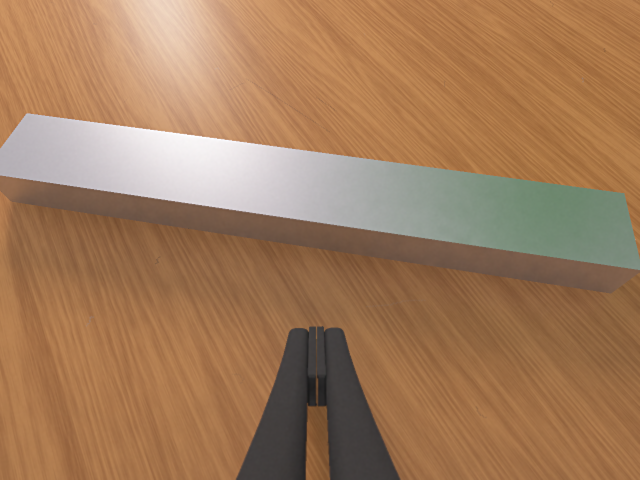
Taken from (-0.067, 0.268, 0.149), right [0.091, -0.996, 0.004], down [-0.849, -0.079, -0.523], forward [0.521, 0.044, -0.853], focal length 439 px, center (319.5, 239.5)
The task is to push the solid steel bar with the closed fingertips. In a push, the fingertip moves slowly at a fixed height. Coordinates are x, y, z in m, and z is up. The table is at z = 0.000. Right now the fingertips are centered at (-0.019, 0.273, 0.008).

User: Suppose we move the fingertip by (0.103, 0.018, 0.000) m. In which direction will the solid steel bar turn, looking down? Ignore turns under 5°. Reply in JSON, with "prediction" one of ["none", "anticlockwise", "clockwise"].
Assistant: {"prediction": "anticlockwise"}

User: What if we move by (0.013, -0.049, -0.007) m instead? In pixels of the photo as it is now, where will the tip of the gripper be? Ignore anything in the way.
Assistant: (456, 322)

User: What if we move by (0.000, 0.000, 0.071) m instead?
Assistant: (315, 217)
